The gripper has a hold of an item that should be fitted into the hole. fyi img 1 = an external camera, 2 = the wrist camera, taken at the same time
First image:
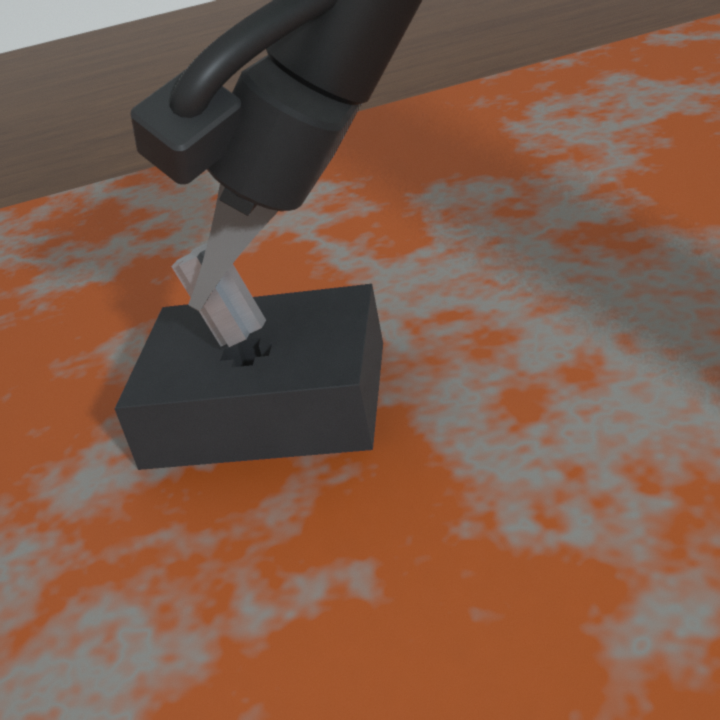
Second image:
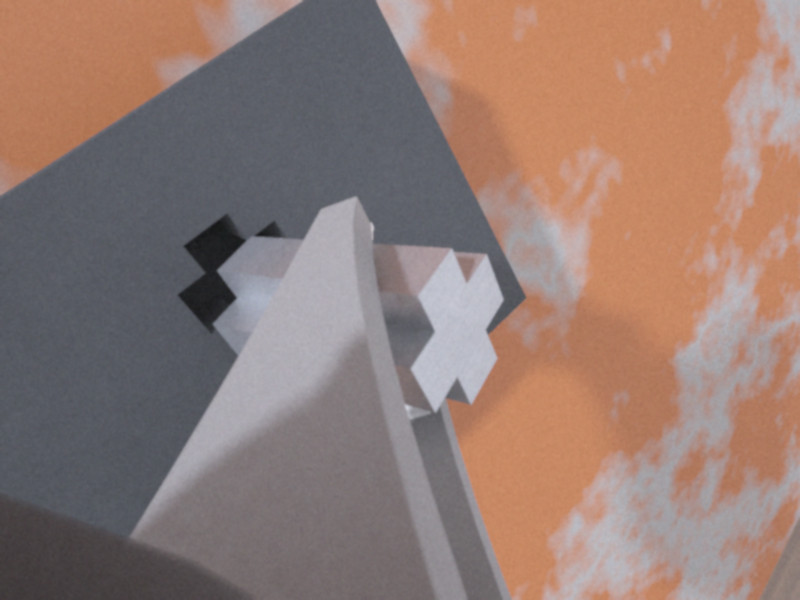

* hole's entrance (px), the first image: [246, 352]
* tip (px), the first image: [243, 333]
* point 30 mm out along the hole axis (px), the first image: [232, 301]
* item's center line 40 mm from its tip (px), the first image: [202, 265]
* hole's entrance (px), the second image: [243, 276]
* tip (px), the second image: [266, 298]
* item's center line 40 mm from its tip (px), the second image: [423, 324]
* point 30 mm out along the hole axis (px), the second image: [290, 306]
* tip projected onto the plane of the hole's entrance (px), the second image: [254, 290]
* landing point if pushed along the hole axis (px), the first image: [247, 347]
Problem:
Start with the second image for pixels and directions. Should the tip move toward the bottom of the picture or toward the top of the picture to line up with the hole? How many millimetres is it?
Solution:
up, 3.3 mm
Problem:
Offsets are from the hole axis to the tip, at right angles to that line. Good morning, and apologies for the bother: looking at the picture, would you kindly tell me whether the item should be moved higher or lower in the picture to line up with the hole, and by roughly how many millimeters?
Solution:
Higher, by 3.3 mm
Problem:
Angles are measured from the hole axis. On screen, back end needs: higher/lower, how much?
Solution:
Lower, 2°
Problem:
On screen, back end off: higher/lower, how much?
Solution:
Higher, 2°
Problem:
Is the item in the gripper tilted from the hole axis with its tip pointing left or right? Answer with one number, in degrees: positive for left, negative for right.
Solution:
+21
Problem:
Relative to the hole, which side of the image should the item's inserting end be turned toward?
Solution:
Right
